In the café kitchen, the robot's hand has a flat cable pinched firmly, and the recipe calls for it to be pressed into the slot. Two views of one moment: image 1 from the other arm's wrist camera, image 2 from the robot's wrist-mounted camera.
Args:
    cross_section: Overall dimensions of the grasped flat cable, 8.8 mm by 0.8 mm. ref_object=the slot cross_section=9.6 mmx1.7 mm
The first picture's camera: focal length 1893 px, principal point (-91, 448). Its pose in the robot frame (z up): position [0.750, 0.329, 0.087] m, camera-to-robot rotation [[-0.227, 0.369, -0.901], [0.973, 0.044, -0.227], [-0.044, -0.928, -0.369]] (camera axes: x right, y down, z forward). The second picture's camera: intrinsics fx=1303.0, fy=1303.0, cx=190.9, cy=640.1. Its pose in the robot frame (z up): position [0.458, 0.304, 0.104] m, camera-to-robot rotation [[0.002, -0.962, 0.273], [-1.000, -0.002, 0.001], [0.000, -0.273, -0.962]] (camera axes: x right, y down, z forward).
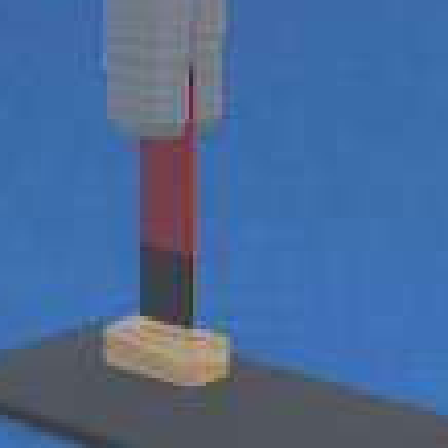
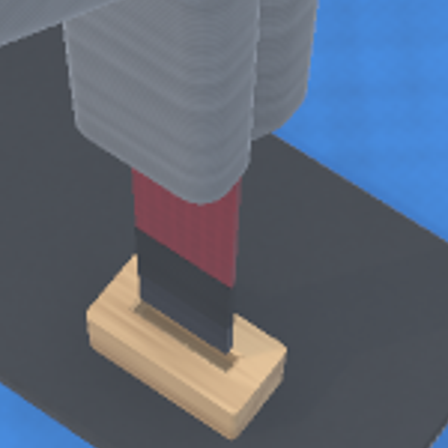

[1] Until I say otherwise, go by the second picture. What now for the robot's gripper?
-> It's lined up and straight, so guide it straight in.

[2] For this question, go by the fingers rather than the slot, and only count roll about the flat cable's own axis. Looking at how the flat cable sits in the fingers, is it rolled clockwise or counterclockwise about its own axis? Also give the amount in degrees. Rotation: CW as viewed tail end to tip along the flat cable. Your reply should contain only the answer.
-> 0°
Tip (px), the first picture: (165, 321)
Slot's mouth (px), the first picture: (165, 331)
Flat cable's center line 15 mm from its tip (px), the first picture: (166, 210)
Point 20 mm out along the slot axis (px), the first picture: (166, 182)
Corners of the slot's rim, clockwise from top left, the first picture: (134, 325), (142, 322), (197, 338), (189, 341)
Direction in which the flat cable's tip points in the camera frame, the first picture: [0.04, 0.93, 0.37]
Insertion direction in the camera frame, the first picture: [0.04, 0.93, 0.37]
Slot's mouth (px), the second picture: (185, 331)
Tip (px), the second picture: (185, 323)
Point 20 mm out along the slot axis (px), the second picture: (184, 184)
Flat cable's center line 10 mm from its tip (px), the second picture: (185, 254)
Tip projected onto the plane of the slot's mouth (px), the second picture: (185, 331)
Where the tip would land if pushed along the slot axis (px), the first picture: (165, 331)
